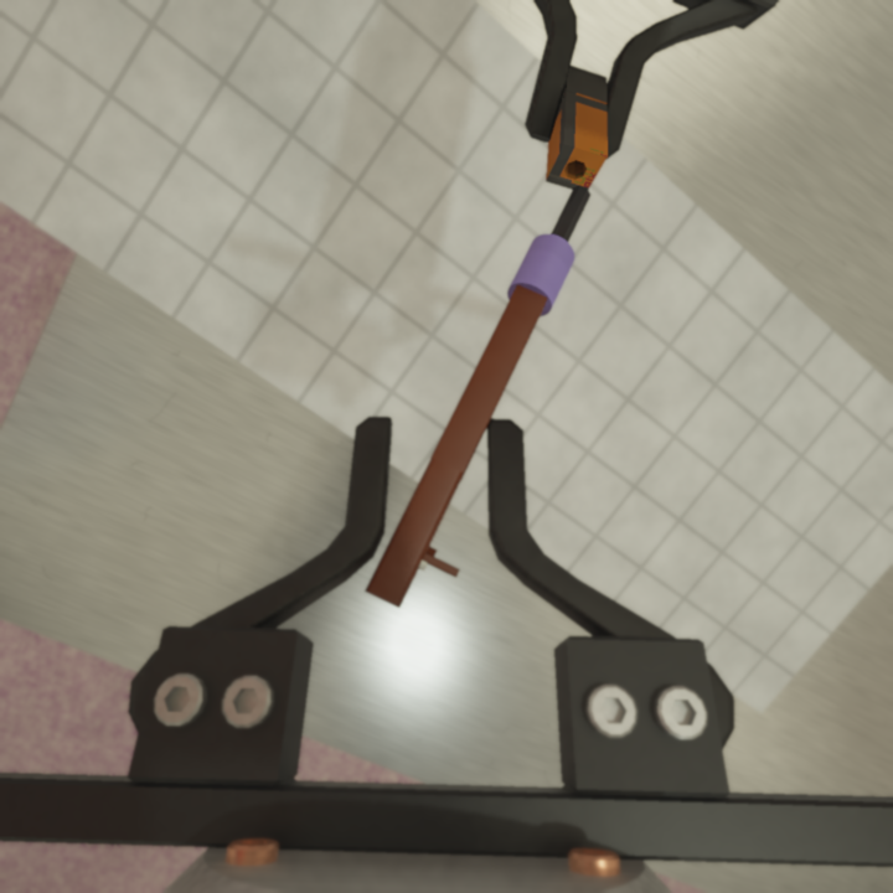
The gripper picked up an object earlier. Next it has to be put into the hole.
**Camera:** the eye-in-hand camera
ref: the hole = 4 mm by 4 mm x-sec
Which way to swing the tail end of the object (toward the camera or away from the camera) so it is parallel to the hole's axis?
toward
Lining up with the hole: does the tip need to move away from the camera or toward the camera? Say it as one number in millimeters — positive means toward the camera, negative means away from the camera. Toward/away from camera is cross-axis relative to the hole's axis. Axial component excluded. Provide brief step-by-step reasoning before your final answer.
Tip at (581, 193), hole at (575, 170)
Gap along the axis ≈ 7.9 mm
Pushed straight in, it lands at (582, 162)
Its miss has a component of 6.7 px toward the camera
Scale that way ≈ 4.6 px/mm
Offset = 6.7 / 4.6 = 1.5 mm
Answer: -1.5
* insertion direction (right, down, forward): [0.12, -0.90, 0.41]
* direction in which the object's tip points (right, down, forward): [0.43, -0.87, 0.26]
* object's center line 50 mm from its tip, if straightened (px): (575, 440)
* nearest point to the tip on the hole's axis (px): (574, 200)
